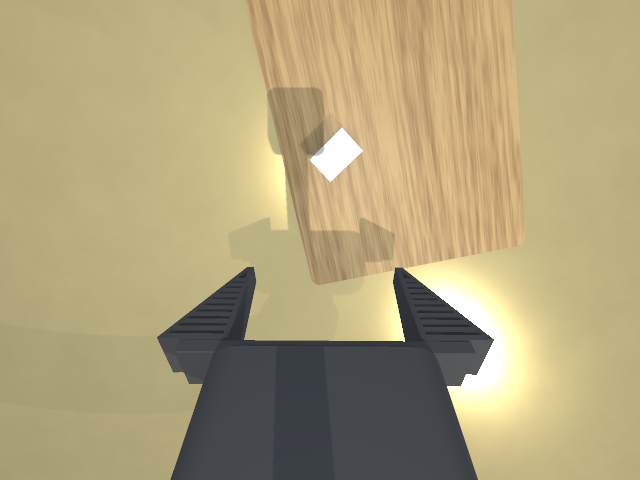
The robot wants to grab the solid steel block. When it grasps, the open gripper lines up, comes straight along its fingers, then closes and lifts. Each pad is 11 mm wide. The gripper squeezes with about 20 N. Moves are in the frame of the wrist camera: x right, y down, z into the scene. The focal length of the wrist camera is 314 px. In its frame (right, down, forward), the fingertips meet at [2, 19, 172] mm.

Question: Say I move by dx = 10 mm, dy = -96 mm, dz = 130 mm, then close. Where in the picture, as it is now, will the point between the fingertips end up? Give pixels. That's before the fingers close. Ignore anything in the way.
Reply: [333, 160]

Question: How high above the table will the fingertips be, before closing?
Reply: 9 mm

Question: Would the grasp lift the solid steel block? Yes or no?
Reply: Yes

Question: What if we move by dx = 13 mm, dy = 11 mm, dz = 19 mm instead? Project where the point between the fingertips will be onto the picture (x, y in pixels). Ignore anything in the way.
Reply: [346, 289]

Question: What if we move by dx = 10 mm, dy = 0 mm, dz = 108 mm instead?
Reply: [334, 261]

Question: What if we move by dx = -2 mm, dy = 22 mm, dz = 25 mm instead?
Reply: [321, 305]

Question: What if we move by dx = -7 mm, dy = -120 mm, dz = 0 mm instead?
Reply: [311, 56]

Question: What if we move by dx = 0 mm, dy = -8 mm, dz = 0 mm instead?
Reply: [324, 260]

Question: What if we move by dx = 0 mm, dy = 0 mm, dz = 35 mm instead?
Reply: [323, 268]

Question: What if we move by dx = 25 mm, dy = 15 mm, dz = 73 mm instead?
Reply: [355, 284]

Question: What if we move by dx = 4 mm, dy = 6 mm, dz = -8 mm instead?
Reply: [333, 287]
